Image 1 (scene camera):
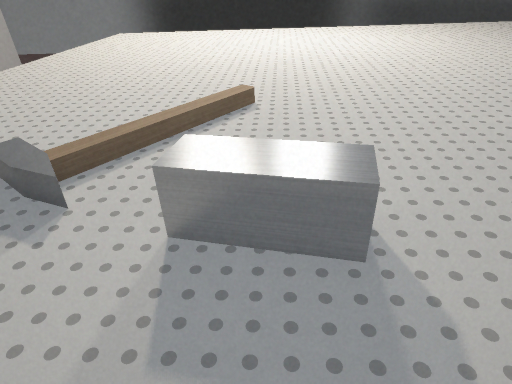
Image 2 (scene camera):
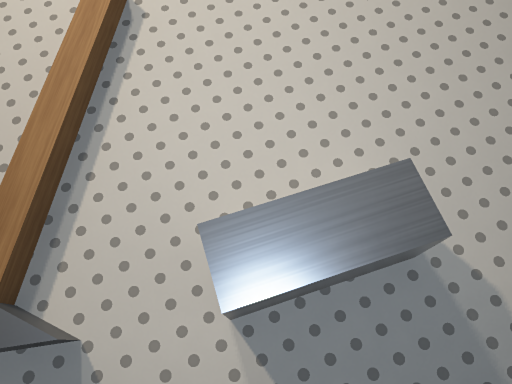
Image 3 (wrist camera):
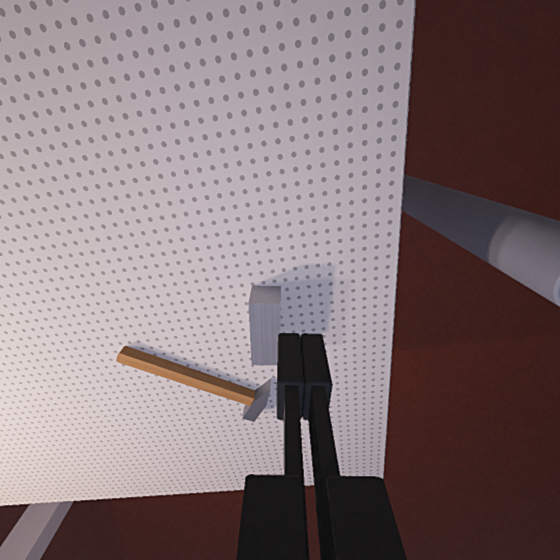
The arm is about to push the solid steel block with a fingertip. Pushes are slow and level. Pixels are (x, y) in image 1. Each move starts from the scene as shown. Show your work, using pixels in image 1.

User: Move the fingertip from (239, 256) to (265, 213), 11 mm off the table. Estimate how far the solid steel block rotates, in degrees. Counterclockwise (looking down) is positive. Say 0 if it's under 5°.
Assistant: Center of mass: (267, 192)
The line of the push goes through the center of mass.
That leaves almost no lever to turn it.
Answer: 0

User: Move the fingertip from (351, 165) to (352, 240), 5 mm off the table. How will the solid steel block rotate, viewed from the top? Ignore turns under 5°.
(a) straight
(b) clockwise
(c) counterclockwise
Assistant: Center of mass: (267, 192)
Looking along the push, its line passes 41 mm left of the center of mass.
Pushing on the left turns it clockwise.
Answer: b

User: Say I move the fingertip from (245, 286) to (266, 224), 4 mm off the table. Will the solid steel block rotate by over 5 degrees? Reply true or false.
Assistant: Center of mass: (267, 192)
The line of the push goes through the center of mass.
That leaves almost no lever to turn it.
Answer: false
